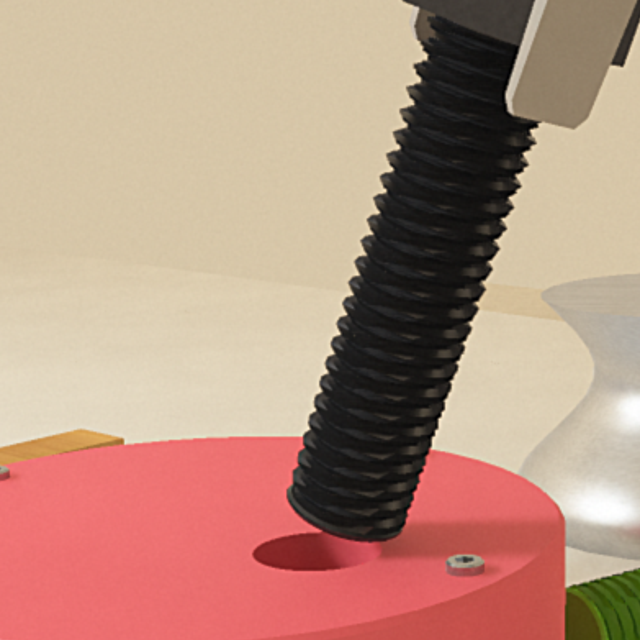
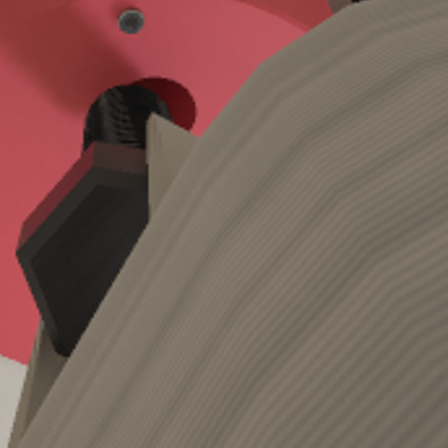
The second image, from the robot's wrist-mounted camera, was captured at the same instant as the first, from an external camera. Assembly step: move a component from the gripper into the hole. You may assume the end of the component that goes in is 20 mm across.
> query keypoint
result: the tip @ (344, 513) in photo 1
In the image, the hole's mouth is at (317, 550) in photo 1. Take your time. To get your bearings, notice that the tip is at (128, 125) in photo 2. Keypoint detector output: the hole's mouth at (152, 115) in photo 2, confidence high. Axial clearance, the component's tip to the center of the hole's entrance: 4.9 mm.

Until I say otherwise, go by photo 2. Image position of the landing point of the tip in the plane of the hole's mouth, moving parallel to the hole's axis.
(126, 113)

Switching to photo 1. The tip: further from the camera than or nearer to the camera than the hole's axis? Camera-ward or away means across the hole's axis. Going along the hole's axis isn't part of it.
further

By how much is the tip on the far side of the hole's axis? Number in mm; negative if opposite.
+3.8

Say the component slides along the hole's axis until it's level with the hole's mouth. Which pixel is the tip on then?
(345, 542)

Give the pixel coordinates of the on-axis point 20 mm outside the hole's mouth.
(311, 425)

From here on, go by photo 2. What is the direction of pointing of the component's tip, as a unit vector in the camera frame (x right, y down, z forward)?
[0.02, -0.34, 0.94]

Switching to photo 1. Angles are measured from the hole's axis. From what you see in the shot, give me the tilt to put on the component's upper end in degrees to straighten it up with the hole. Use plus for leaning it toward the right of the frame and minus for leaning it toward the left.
-18°

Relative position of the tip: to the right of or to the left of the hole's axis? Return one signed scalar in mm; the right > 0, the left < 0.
+4.5

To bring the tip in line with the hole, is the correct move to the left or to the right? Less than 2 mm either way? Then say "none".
left

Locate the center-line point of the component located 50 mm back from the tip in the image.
(441, 211)

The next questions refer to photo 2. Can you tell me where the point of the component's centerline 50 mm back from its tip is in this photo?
(130, 192)

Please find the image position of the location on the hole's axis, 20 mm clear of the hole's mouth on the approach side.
(161, 167)

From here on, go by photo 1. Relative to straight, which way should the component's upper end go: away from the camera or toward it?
Its upper end should go away from the camera.

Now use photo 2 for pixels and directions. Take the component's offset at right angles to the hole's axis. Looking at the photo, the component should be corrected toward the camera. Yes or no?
No

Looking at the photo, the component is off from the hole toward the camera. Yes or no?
Yes

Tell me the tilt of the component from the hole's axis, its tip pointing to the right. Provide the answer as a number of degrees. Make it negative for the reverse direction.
+1

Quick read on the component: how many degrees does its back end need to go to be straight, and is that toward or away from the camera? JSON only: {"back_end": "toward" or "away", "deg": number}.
{"back_end": "away", "deg": 21}

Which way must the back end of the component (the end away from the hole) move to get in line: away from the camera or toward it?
Away from the camera
